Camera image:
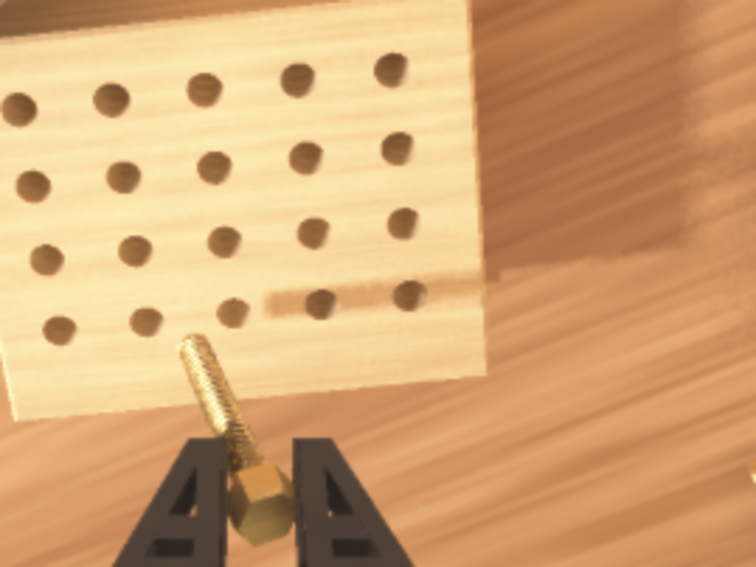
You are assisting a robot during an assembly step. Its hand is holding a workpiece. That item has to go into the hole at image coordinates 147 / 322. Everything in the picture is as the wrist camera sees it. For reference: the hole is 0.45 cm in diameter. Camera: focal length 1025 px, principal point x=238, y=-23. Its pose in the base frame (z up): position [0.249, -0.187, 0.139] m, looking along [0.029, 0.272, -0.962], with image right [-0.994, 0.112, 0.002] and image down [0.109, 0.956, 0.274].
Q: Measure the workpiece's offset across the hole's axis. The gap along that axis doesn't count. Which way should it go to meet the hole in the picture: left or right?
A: Left
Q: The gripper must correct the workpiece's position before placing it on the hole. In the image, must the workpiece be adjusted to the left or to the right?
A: To the left
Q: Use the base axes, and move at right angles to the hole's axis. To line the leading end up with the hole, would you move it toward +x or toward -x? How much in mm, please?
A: +x, 6.3 mm
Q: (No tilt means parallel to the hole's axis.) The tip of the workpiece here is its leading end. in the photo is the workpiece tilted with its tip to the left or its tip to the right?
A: left
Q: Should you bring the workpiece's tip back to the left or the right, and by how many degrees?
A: The right, 18°
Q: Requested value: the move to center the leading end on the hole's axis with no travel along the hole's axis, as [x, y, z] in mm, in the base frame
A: [6.3, 0.5, 0.0]
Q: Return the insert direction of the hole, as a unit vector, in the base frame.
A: [0.00, 0.00, -1.00]
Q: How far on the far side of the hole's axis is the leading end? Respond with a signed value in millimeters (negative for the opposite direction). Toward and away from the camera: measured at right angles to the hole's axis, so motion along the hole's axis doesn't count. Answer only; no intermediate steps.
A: -1.9
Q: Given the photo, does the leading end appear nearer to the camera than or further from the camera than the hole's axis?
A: Nearer
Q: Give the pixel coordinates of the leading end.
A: x=193, y=346
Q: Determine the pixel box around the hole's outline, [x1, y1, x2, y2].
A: [129, 306, 164, 337]
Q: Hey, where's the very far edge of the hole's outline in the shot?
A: x=145, y=337
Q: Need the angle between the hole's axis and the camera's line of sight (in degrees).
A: 35 degrees
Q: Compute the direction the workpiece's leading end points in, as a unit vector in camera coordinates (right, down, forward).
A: [-0.30, -0.27, 0.91]
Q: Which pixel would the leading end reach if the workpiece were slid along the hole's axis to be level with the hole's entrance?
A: x=195, y=314
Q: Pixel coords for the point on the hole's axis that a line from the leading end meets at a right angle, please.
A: x=142, y=354
